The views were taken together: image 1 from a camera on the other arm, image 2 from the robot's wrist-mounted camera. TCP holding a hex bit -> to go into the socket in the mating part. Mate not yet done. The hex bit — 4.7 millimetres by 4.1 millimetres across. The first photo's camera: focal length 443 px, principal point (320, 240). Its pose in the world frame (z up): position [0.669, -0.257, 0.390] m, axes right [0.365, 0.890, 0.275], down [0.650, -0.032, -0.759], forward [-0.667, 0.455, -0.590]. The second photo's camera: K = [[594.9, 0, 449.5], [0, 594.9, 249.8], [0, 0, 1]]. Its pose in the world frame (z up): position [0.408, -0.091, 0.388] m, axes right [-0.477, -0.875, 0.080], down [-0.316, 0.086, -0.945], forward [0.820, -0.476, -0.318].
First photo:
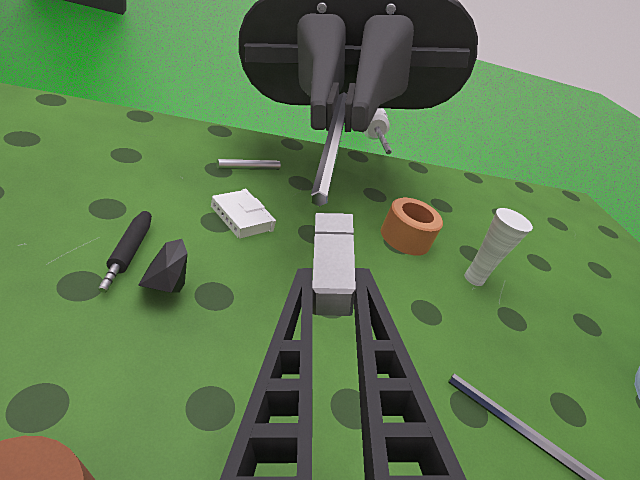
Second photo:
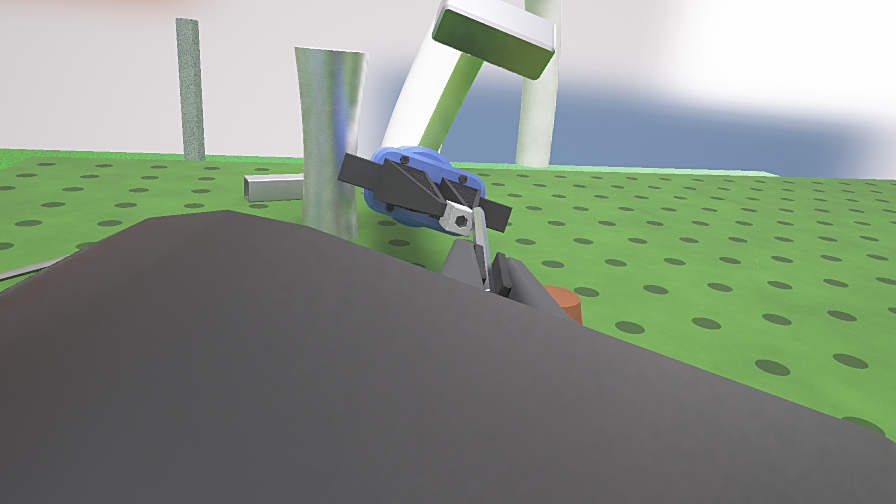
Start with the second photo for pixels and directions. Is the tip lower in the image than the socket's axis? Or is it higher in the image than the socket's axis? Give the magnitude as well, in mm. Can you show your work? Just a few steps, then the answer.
Tip at (477, 212), socket at (461, 221)
Gap along the axis ≈ 3.9 mm
Pushed straight in, it lands at (475, 211)
Its miss has a component of 10.4 px toward the top of the picture
Scale that way ≈ 2.64 px/mm
Offset = 10.4 / 2.64 = 3.9 mm
Answer: higher, 3.9 mm

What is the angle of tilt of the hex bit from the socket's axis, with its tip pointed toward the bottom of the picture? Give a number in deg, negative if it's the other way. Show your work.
Tip at (477, 212)
50 mm back along its center line: (482, 257)
If it were straight, that would be at (509, 232)
The difference has a component of 25.3 px toward the bottom of the picture
At about 3.41 px/mm, that's 25.3 / 3.41 = 7.4 mm
Its tail end leans asin(7.4 / 50) = 9° that way, so its tip points toward the top of the picture
Answer: -9

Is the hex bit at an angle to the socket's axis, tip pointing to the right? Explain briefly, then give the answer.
Tip at (477, 212)
50 mm back along its center line: (482, 257)
If it were straight, that would be at (509, 232)
The difference has a component of 26.2 px to the left
At about 3.39 px/mm, that's 26.2 / 3.39 = 7.7 mm
Its tail end leans asin(7.7 / 50) = 9° that way, so its tip points to the right
Answer: yes

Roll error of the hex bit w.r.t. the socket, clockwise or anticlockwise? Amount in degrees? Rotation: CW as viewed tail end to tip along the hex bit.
clockwise, 2°
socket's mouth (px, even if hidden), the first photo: (333, 226)
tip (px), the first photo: (318, 199)
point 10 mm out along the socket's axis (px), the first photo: (333, 200)
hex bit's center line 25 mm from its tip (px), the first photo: (329, 157)
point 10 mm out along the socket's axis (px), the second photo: (465, 225)
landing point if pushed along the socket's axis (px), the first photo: (318, 210)
